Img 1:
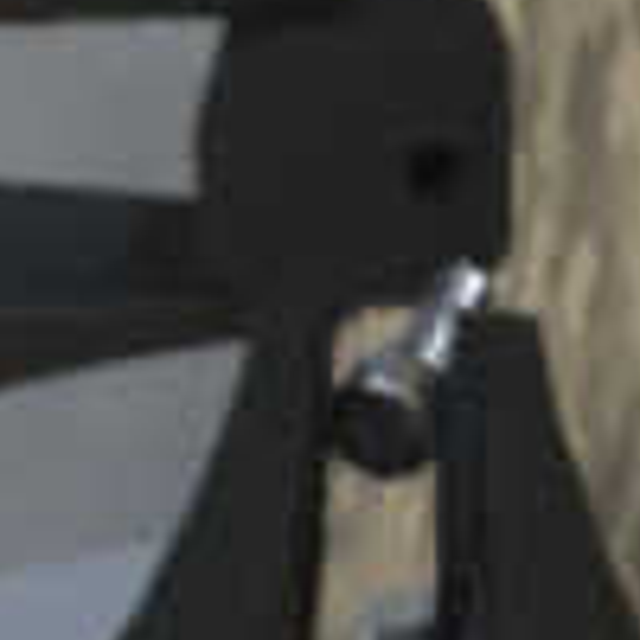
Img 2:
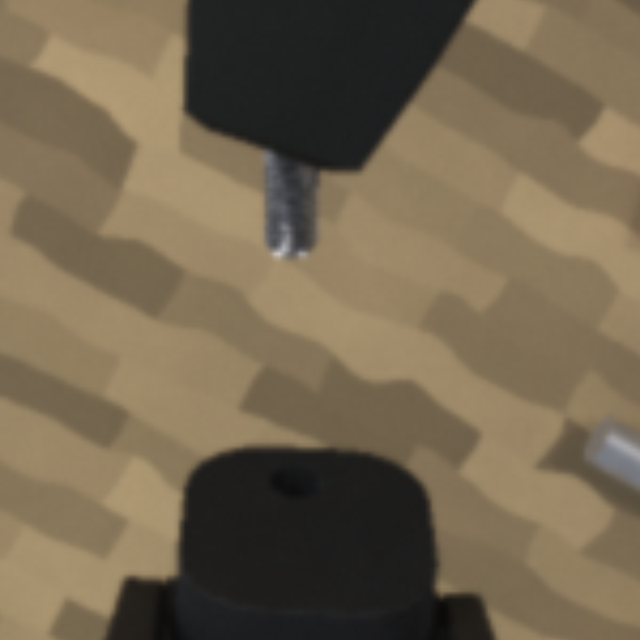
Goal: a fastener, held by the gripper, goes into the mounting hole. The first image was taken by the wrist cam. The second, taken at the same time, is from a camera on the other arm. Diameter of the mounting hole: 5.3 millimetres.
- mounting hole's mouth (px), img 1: (435, 172)
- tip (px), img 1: (465, 295)
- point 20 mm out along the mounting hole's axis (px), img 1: (426, 287)
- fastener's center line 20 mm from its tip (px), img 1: (381, 429)
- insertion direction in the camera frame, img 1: [0.16, -0.47, 0.87]
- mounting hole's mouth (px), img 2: (295, 482)
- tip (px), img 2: (290, 242)
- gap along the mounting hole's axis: 24.6 mm
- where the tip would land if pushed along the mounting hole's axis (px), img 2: (277, 464)
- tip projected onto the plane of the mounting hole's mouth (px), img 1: (471, 151)

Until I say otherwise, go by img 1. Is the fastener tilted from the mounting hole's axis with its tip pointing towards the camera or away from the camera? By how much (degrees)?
away, 1°

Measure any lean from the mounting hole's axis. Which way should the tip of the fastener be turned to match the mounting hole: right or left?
Left

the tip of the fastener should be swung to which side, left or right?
left

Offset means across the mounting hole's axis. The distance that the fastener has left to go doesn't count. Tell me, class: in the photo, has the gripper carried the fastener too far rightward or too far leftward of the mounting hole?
It has carried it too far rightward.

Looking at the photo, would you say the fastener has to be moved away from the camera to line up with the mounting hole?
Yes

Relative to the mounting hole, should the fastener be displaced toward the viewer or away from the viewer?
Away from the viewer
